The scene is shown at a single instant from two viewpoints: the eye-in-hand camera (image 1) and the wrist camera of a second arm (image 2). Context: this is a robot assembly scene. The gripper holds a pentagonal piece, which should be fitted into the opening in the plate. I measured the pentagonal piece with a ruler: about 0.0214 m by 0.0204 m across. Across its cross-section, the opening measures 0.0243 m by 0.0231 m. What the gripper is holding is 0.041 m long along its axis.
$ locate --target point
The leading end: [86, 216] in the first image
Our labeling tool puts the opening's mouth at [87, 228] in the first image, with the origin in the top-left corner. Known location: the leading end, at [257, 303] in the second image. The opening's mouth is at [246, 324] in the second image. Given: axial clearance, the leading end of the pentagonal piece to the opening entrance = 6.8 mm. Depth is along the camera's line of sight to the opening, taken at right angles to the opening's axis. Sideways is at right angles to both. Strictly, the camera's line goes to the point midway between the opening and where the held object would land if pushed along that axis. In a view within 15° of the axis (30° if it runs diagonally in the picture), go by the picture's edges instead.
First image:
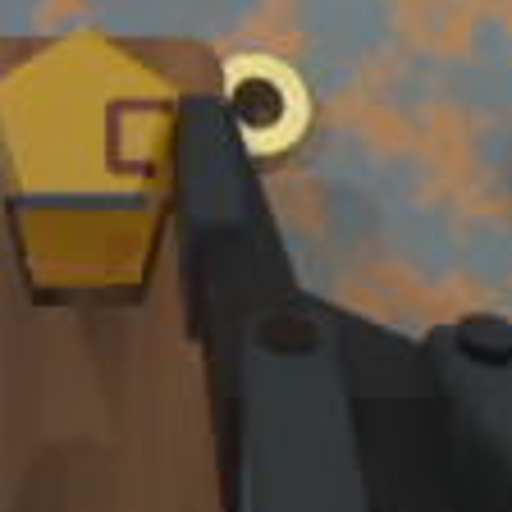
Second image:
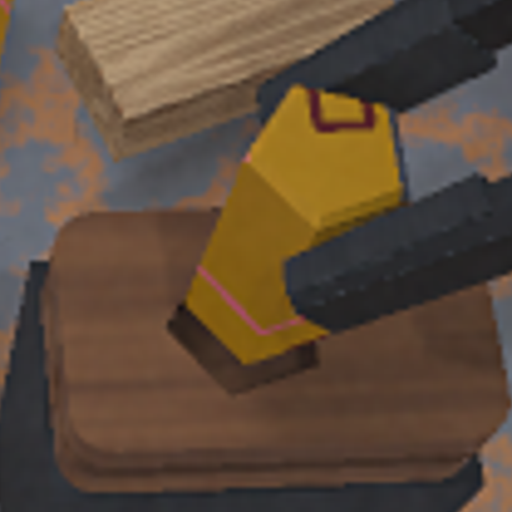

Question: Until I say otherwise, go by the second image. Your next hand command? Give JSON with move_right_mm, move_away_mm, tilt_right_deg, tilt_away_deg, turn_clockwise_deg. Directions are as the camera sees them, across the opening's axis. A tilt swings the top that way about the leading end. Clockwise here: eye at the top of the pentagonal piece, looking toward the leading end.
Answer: {"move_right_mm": -0.1, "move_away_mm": 0.0, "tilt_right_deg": 0, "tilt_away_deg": 0, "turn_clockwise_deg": 0}
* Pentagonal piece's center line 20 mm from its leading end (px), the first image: [83, 174]
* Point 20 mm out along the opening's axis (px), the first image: [85, 189]
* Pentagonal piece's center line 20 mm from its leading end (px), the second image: [292, 234]
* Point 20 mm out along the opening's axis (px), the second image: [279, 258]
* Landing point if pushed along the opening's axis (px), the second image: [246, 324]
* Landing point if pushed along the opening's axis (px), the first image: [87, 228]
